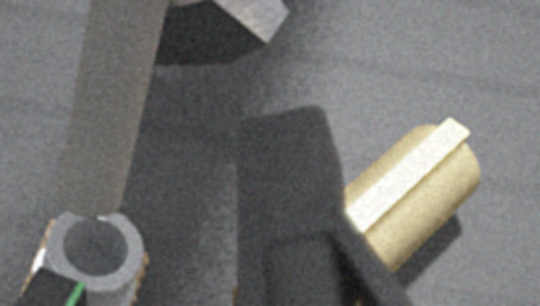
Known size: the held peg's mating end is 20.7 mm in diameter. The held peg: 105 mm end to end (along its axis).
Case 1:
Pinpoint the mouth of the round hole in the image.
[95, 246]
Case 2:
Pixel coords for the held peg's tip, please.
[87, 202]
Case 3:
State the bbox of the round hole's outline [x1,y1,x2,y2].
[62, 218, 128, 276]
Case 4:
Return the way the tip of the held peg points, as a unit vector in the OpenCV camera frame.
[-0.23, 0.82, 0.53]
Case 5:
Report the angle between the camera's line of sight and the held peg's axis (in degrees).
55°
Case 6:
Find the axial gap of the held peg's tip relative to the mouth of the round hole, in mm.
12.5 mm
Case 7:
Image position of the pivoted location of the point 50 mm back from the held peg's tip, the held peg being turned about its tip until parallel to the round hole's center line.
[117, 107]
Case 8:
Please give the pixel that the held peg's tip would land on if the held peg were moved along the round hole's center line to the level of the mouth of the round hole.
[81, 222]
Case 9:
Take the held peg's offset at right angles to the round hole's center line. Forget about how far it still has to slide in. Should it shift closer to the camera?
Yes
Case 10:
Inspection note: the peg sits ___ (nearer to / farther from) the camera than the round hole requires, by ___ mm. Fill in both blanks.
Farther from, 7.3 mm
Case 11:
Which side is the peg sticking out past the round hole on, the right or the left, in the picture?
left
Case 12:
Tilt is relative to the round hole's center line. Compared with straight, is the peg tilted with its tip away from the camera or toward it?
It's tilted with its tip toward the camera.
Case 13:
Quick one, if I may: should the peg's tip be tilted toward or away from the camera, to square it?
Away
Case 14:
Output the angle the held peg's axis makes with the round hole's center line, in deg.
23°
